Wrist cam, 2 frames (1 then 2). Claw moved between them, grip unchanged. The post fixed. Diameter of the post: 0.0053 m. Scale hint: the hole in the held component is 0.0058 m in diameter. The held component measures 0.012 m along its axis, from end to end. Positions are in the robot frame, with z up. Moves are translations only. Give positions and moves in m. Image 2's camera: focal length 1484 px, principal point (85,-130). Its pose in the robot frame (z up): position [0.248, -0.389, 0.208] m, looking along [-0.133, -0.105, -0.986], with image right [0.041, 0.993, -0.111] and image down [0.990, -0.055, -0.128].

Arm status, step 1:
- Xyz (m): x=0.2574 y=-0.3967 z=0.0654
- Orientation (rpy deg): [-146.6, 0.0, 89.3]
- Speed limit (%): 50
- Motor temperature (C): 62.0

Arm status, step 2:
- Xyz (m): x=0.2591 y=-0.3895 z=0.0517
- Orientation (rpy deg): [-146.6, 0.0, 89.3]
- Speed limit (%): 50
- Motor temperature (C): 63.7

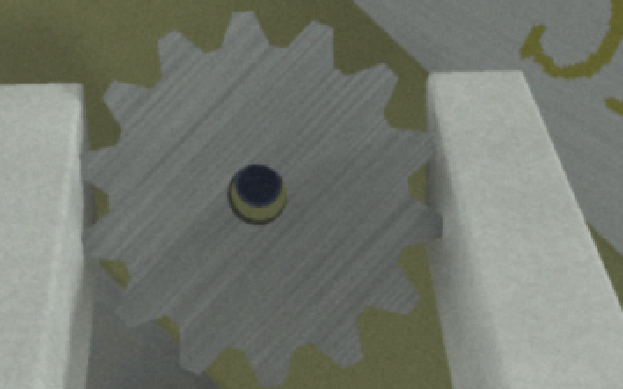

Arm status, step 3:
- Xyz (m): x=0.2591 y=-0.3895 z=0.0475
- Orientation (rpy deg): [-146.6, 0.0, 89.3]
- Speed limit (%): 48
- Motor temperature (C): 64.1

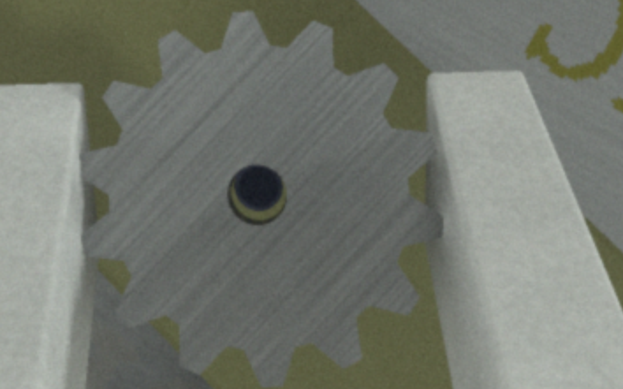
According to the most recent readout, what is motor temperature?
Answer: 64.1 C

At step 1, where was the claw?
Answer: x=0.2574 y=-0.3967 z=0.0654
